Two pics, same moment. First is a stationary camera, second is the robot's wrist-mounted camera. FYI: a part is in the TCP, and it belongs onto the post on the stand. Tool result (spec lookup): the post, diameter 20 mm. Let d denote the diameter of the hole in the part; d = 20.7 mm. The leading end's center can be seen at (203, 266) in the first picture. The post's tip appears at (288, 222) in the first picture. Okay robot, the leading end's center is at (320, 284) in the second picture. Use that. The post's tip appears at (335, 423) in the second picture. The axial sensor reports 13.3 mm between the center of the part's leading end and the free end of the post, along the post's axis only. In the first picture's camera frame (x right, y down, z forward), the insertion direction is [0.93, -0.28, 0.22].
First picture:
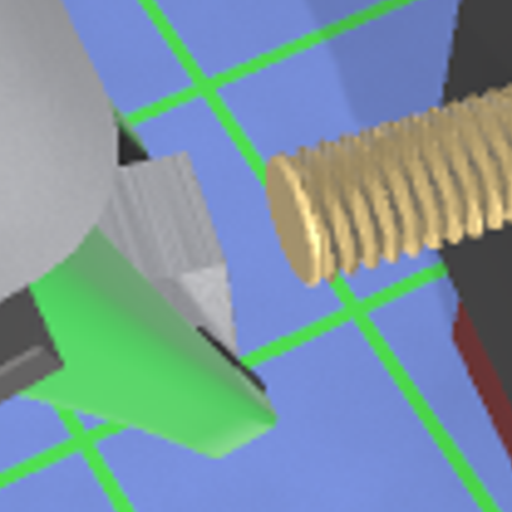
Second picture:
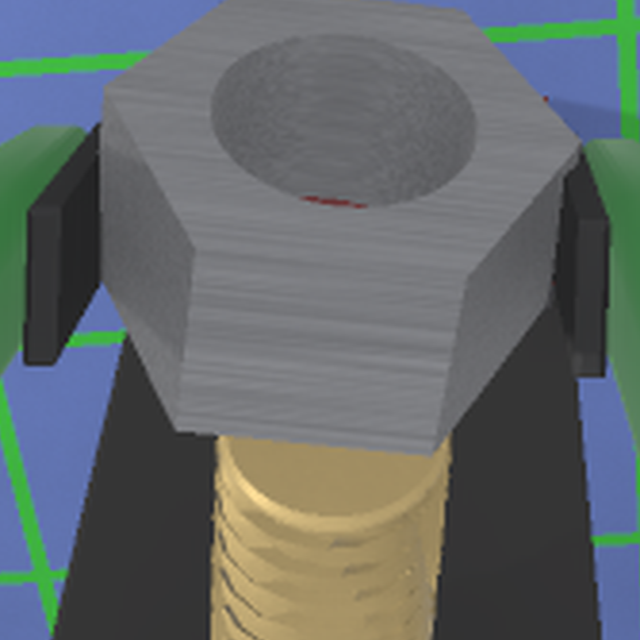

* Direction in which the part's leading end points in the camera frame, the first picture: [0.96, -0.23, 0.19]

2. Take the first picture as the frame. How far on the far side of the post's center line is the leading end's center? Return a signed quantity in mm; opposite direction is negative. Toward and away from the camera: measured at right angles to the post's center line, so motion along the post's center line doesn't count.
0.4

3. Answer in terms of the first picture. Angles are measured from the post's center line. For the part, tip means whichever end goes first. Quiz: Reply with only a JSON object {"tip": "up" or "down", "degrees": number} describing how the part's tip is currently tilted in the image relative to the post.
{"tip": "down", "degrees": 4}

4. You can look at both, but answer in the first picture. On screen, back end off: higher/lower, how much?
Higher, 4°
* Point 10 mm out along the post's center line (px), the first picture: (221, 242)
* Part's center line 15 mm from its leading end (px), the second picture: (342, 135)
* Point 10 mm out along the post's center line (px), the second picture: (341, 332)
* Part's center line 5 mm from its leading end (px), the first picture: (169, 275)
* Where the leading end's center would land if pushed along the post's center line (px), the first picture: (292, 239)
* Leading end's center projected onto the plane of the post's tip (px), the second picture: (312, 407)

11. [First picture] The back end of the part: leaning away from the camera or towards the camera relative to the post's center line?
Away

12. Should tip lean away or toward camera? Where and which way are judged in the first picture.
away

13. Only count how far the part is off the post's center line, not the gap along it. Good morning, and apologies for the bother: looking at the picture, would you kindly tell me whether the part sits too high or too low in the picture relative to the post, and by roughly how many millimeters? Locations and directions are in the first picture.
Too low, by 2.5 mm

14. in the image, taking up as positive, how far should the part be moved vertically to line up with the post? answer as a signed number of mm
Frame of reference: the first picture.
+2.5 mm
